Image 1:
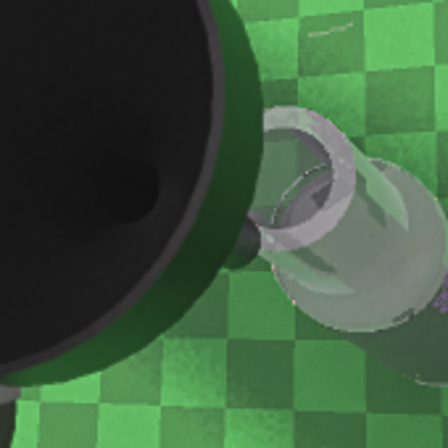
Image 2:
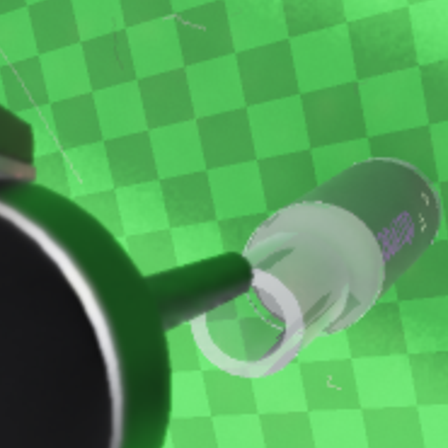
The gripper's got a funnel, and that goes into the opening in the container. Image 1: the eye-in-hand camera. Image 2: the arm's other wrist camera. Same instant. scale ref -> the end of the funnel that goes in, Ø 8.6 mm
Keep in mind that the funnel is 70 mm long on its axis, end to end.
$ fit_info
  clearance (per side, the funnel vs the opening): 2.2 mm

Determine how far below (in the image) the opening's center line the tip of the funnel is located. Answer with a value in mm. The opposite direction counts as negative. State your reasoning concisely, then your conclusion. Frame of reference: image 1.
Tip at (232, 240), opening at (279, 177)
Gap along the axis ≈ 8.1 mm
Pushed straight in, it lands at (254, 256)
Its miss has a component of 73.7 px down in the image
Scale that way ≈ 7.84 px/mm
Offset = 73.7 / 7.84 = 9.4 mm
Final answer: 9.4

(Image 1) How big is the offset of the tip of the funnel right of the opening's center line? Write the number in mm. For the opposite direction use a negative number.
-4.1

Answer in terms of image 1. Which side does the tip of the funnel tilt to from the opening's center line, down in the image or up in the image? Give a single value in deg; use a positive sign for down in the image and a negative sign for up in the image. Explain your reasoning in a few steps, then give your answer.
Tip at (232, 240)
50 mm back along its center line: (64, 158)
If it were straight, that would be at (41, 110)
The difference has a component of 51.2 px down in the image
At about 10.48 px/mm, that's 51.2 / 10.48 = 4.9 mm
Its tail end leans asin(4.9 / 50) = 6° that way, so its tip points up in the image
Final answer: -6

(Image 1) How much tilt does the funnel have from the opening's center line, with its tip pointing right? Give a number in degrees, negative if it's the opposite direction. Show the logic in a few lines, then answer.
Tip at (232, 240)
50 mm back along its center line: (64, 158)
If it were straight, that would be at (41, 110)
The difference has a component of 19.7 px right
At about 10.28 px/mm, that's 19.7 / 10.28 = 1.9 mm
Its tail end leans asin(1.9 / 50) = 2° that way, so its tip points left
Final answer: -2

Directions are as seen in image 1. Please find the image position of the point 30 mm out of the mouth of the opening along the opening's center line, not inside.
(191, 101)

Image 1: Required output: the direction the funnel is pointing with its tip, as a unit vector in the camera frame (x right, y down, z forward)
[0.50, 0.24, 0.83]

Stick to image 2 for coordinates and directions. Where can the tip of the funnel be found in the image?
(231, 274)

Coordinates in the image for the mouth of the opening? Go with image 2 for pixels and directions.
(244, 323)

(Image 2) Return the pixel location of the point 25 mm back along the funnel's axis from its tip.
(152, 305)

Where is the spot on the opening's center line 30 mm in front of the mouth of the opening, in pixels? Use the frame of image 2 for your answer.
(169, 383)

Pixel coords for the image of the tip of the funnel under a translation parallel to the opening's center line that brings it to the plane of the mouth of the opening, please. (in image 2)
(250, 261)
